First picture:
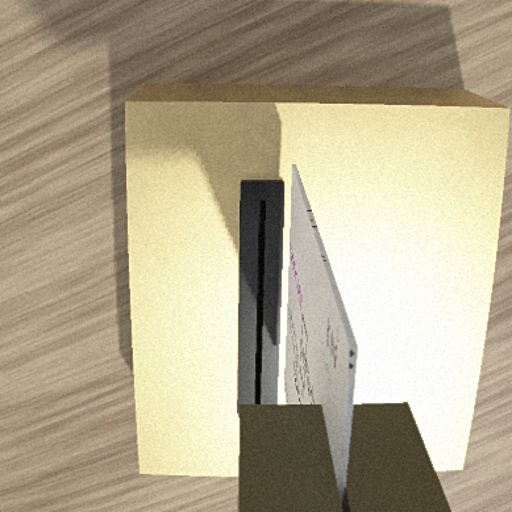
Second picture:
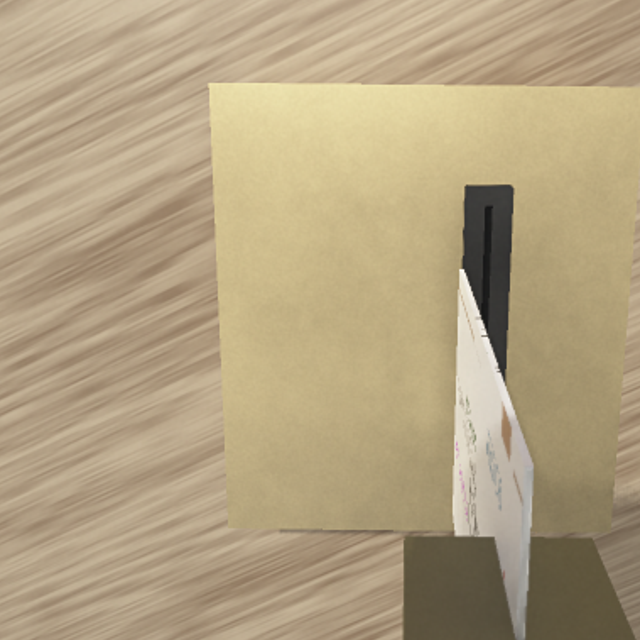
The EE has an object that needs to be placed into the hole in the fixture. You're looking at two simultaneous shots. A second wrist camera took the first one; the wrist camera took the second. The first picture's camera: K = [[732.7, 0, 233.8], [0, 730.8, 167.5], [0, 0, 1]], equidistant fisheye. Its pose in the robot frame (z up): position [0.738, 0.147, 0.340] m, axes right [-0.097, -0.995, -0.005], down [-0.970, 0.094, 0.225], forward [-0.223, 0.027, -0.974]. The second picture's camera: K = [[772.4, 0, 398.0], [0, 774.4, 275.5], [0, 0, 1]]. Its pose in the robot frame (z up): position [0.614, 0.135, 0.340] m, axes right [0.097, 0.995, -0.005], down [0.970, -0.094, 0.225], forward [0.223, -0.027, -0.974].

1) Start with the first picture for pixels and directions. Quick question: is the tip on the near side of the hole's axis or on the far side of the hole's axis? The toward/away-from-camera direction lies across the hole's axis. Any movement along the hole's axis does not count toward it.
Near side

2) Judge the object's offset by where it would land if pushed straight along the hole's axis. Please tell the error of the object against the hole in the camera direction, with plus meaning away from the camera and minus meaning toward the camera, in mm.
-10.2 mm
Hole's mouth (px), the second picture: (484,330)
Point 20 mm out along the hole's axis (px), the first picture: (262,345)
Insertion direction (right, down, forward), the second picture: [0.01, -0.23, 0.97]
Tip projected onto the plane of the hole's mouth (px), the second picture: (454,378)
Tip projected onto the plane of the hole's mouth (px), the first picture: (287,265)
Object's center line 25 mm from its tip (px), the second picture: (467,447)

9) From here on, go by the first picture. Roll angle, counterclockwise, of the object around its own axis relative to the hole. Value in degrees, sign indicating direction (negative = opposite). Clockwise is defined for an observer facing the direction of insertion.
0
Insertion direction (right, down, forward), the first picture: [0.01, -0.23, 0.97]
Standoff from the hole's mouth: 9.9 mm
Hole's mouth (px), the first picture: (260,308)
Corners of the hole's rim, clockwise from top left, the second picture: (484,209), (492,209), (483,442), (476,442)

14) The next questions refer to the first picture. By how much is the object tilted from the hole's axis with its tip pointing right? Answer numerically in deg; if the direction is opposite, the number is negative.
0
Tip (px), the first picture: (289,281)
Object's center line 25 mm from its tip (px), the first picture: (298,328)
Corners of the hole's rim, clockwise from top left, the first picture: (258,202), (265,203), (260,402), (254,402)
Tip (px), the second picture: (457,394)
